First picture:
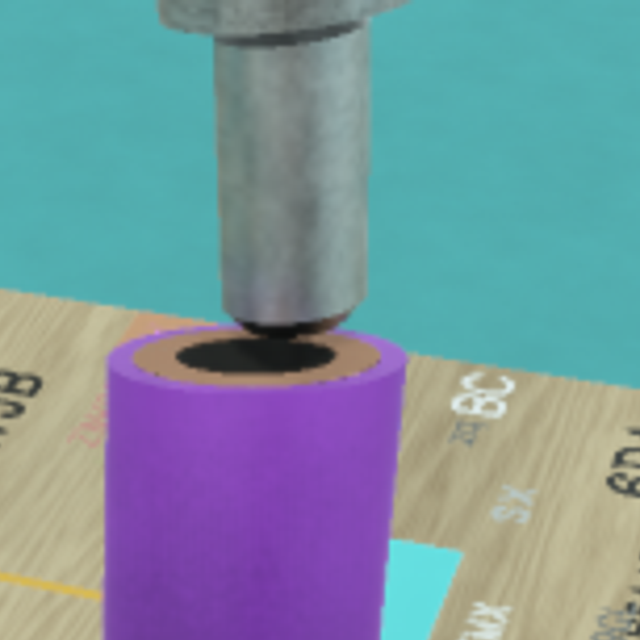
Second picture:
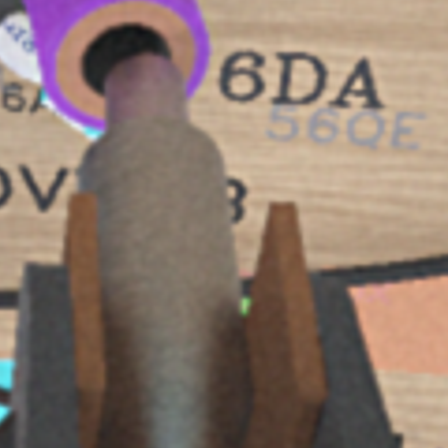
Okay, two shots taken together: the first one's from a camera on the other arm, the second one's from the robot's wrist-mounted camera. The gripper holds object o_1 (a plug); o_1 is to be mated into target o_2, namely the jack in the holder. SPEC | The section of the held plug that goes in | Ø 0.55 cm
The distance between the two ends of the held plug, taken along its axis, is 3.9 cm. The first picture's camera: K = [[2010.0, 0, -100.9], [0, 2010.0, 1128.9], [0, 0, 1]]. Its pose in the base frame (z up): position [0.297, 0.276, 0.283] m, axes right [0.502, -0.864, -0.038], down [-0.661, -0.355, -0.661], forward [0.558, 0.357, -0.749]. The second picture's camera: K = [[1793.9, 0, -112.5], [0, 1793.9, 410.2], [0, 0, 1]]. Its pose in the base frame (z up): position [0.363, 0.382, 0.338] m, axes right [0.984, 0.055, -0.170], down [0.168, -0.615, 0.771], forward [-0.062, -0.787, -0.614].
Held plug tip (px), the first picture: [294, 320]
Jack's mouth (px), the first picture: [255, 356]
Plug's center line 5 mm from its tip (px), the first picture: [292, 182]
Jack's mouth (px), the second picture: [125, 61]
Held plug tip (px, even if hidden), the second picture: [144, 84]
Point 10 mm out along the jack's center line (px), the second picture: [149, 150]
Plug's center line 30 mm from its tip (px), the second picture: [165, 378]
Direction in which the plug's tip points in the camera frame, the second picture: [0.07, -0.67, 0.74]
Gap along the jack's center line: 1 mm
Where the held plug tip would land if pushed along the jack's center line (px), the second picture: [141, 74]
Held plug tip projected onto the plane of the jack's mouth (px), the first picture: [292, 351]

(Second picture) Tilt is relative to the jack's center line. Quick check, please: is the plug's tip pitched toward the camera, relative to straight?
No

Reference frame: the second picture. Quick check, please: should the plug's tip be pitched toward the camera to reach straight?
Yes

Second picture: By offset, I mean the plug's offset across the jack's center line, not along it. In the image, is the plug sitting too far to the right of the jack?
Yes

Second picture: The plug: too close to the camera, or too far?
Too far

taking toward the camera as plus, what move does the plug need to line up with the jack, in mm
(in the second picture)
+1 mm

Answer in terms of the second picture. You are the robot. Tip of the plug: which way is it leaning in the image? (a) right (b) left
a

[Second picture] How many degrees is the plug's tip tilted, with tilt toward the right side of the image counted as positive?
6°

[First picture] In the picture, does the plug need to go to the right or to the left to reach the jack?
It needs to go to the left.

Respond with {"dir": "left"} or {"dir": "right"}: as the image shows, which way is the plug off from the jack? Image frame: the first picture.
{"dir": "right"}

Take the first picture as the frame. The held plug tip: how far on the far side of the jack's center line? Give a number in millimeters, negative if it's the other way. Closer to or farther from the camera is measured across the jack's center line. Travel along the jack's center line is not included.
1

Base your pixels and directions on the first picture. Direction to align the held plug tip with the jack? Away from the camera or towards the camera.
Towards
